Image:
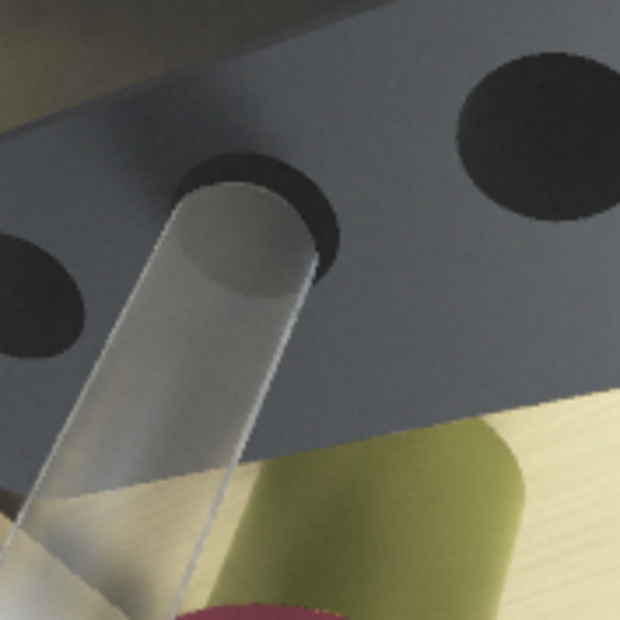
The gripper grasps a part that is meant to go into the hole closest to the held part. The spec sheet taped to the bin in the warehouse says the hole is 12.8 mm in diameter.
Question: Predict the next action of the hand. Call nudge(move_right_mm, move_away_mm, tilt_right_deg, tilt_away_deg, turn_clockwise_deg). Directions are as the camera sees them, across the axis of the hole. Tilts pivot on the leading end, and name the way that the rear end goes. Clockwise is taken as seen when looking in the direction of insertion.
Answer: nudge(0.2, -0.3, 0, 0, 0)

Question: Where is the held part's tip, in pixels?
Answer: [244, 241]

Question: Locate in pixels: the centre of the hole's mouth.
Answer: [253, 227]

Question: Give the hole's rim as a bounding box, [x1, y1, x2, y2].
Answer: [171, 152, 339, 297]

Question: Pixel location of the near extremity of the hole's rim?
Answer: [283, 161]

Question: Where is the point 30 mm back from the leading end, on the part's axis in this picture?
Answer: [113, 528]

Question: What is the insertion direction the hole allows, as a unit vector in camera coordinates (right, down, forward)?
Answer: [0.33, -0.72, 0.61]

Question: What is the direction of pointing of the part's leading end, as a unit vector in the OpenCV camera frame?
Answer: [0.33, -0.72, 0.61]

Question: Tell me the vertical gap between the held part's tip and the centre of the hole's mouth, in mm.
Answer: 1.5 mm

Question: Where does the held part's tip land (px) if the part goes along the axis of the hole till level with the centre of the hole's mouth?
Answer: [250, 229]
